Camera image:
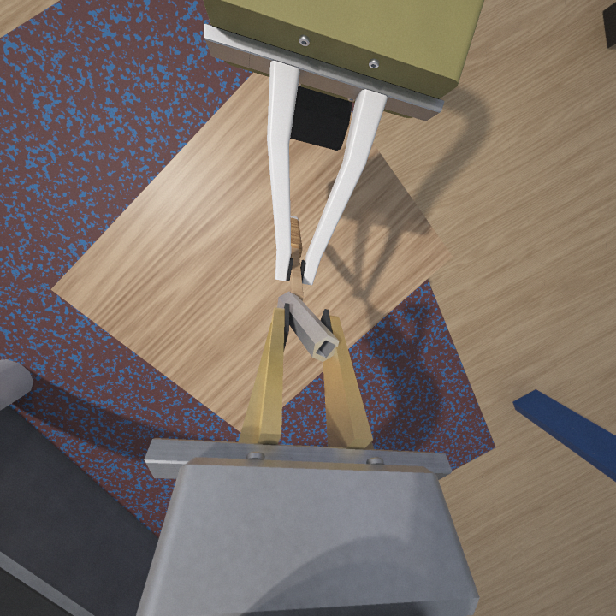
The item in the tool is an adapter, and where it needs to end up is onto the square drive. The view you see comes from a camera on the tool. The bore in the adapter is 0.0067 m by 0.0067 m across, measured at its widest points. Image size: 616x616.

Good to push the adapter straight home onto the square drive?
No. Swing the adapter's tail end 20.4° left and 4.4° to the far side, pivoting on its leading end. Twist it 28.4° counterclockwise, as seen from its tail end. Shift the adapter 5.3 mm right and 1.3 mm to the far side. Then slide it straight on.
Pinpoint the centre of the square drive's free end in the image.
[296, 300]
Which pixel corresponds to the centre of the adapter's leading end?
[287, 301]
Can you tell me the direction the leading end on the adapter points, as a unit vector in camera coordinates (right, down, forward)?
[-0.41, -0.44, 0.80]
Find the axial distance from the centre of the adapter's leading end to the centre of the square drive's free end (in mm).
3.8 mm
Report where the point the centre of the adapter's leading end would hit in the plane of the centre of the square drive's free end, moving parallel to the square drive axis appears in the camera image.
[287, 298]
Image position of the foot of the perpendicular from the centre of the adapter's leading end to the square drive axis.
[297, 303]
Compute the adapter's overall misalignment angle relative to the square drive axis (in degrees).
20.8°
